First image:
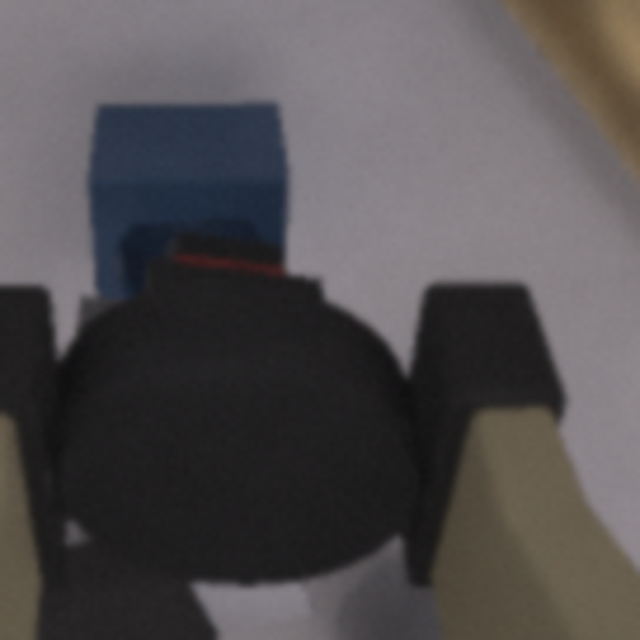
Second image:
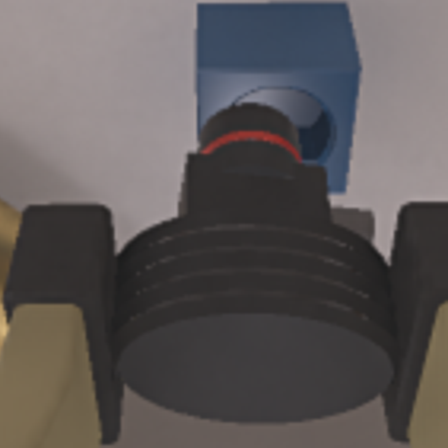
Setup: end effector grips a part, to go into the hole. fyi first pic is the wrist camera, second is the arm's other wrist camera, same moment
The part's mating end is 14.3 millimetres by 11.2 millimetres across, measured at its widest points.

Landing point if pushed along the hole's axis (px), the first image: (224, 264)
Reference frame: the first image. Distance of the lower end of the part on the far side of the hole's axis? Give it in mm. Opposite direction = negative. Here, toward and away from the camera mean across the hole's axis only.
0.3
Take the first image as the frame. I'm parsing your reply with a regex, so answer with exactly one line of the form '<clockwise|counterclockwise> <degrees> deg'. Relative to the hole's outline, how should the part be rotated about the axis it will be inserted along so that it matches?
counterclockwise 9 deg
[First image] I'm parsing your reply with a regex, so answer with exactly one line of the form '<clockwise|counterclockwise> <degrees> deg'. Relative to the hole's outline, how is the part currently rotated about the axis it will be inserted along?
clockwise 9 deg
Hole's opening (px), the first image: (189, 263)
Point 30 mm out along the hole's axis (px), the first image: (193, 451)
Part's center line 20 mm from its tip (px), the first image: (232, 369)
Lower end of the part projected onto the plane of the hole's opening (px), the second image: (248, 136)
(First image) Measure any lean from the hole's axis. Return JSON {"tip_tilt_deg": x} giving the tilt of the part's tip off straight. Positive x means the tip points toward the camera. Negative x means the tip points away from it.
{"tip_tilt_deg": -6}
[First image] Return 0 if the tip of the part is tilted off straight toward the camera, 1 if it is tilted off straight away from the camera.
1
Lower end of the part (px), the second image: (248, 139)
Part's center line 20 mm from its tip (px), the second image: (252, 249)
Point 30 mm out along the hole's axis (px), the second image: (289, 295)
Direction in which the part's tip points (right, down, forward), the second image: [-0.01, -0.78, 0.62]
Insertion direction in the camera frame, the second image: [-0.01, -0.72, 0.70]
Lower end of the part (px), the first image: (224, 267)
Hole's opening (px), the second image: (275, 137)
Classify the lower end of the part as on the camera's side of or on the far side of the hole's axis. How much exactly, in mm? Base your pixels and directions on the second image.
0.5 mm to the camera's side
